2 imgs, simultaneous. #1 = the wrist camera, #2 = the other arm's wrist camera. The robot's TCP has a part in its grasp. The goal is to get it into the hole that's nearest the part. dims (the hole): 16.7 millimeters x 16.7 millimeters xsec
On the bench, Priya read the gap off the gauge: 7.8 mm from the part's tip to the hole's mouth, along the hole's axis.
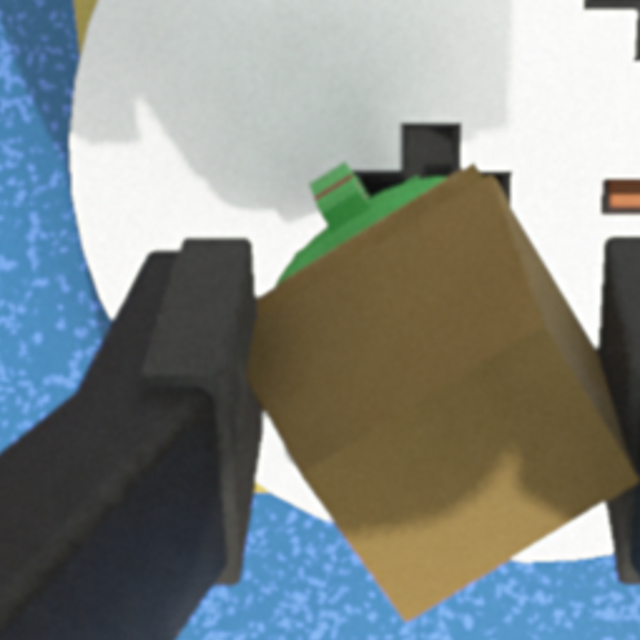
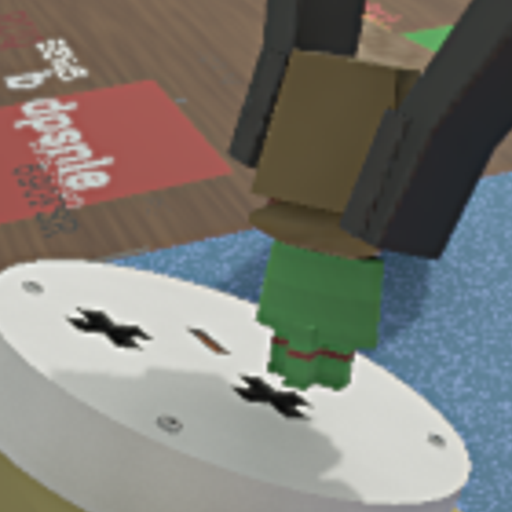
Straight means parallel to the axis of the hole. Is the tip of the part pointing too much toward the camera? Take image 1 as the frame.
No

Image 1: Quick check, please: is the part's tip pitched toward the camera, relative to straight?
No

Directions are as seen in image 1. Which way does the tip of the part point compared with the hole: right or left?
Left

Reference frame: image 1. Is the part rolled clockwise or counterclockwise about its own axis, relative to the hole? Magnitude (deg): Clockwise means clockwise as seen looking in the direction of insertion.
counterclockwise, 30°

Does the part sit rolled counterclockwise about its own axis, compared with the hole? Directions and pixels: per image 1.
yes

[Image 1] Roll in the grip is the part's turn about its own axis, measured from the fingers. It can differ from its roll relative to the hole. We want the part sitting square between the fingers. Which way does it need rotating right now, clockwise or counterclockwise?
It needs rotating clockwise, by 31°.
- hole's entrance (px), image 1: [431, 197]
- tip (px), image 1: [365, 230]
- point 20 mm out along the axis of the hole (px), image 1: [431, 279]
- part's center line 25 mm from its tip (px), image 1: [397, 304]
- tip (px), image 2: [308, 380]
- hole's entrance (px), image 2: [272, 396]
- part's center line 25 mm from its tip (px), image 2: [326, 259]
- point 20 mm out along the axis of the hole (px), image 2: [308, 309]
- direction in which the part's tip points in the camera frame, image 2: [-0.16, 0.97, 0.20]
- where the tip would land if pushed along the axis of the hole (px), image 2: [293, 414]
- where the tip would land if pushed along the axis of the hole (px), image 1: [367, 199]

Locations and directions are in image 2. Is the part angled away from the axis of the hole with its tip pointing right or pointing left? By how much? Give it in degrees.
right, 13°

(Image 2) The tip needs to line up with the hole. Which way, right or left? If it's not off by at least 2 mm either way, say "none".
left

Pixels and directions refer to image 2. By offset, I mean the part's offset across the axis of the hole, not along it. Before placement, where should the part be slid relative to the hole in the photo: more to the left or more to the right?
It should be slid more to the left.
